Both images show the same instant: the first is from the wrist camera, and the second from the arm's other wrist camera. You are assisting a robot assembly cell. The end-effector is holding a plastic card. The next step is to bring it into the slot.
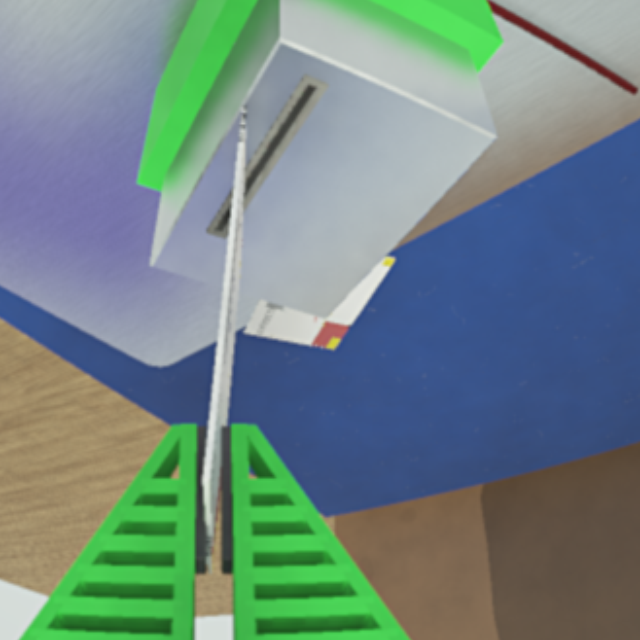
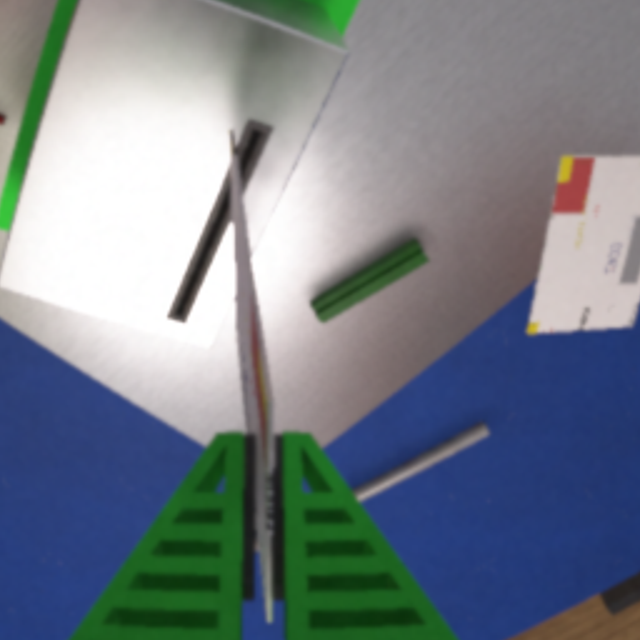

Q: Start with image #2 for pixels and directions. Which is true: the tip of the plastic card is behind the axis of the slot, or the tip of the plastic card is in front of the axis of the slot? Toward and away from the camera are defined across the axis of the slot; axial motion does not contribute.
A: in front
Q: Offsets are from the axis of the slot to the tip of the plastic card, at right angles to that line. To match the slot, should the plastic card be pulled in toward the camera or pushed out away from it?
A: Pushed out
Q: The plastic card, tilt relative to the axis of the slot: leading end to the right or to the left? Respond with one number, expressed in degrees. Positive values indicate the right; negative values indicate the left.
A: -1.2
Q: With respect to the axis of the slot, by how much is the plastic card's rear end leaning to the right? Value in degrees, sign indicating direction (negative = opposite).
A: 1.2
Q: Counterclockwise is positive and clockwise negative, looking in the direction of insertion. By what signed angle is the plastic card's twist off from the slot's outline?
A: +22.7°
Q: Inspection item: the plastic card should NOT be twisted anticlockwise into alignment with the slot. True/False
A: True
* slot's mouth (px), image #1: [261, 166]
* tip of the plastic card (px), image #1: [241, 192]
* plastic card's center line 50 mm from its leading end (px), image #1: [225, 366]
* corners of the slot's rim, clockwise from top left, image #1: [308, 86], [316, 90], [222, 232], [215, 230]
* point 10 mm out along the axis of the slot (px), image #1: [259, 195]
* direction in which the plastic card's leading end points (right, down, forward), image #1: [0.09, -0.80, 0.60]
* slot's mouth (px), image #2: [215, 230]
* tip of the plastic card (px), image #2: [234, 235]
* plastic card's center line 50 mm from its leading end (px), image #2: [250, 375]
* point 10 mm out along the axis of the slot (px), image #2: [215, 251]
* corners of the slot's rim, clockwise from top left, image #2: [253, 131], [262, 134], [182, 317], [174, 315]
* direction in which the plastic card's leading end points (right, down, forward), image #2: [-0.09, -0.57, 0.82]
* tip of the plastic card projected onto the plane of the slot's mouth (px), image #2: [233, 220]
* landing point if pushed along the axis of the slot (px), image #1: [243, 172]
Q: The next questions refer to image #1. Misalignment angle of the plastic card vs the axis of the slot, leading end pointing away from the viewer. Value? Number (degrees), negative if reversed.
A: 0.5
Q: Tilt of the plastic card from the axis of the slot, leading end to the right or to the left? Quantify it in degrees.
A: right, 1.2°
